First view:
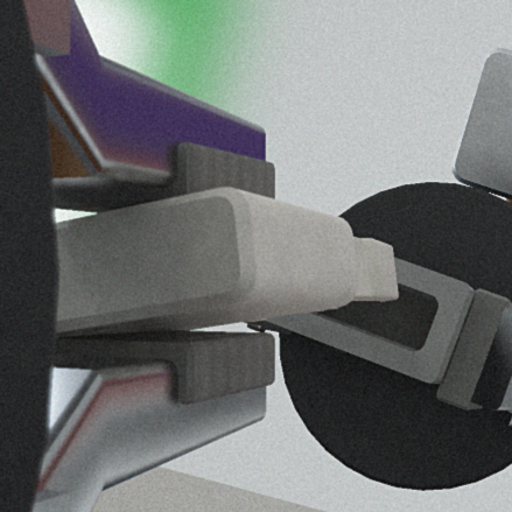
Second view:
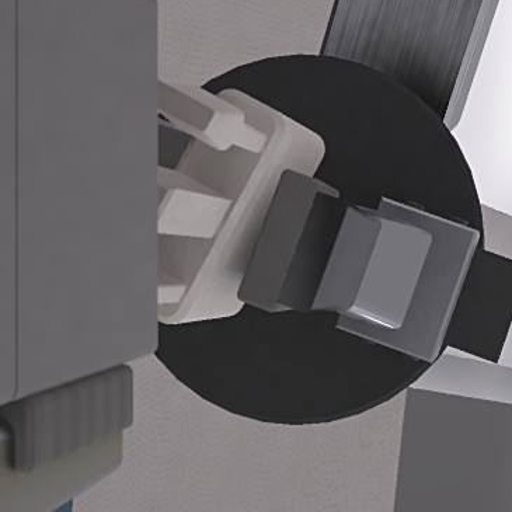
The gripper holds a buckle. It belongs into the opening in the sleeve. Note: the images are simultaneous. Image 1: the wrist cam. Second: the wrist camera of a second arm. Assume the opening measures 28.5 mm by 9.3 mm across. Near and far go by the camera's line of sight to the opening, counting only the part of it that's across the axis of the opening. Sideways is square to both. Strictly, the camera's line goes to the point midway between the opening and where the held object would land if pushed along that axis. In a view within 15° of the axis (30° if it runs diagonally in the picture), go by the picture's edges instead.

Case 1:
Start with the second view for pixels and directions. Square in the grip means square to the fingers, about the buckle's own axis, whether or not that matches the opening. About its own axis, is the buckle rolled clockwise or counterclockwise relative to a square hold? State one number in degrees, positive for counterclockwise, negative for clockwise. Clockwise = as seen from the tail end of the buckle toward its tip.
+9
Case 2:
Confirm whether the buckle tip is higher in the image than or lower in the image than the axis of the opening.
lower
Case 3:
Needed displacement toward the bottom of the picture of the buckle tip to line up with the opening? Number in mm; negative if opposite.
-2
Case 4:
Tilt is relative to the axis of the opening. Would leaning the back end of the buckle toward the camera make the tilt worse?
No
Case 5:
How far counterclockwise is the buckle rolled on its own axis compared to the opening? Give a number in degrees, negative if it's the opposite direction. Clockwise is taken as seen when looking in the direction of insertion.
+27
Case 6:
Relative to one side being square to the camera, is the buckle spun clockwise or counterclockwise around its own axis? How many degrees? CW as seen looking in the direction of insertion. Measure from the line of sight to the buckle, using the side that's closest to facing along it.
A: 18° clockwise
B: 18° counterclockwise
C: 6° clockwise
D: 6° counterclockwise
B
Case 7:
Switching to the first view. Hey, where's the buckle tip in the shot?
x=319, y=284
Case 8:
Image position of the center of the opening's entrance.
x=348, y=296
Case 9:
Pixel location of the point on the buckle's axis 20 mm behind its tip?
x=239, y=277
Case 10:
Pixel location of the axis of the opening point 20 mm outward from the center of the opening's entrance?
x=301, y=276
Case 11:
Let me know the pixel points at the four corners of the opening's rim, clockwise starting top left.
x=280, y=240, x=442, y=298, x=420, y=354, x=258, y=293
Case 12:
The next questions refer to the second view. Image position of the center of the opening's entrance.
x=86, y=174
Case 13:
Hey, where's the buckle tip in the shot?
x=132, y=193
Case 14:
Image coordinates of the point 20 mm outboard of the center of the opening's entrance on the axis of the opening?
x=189, y=174
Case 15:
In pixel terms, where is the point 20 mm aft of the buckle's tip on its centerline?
x=201, y=205
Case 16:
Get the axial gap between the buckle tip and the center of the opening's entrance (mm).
8
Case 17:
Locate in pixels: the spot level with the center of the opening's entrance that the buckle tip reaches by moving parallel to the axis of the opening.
x=86, y=194
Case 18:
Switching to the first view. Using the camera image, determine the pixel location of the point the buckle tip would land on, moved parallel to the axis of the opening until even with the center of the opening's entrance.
x=337, y=291
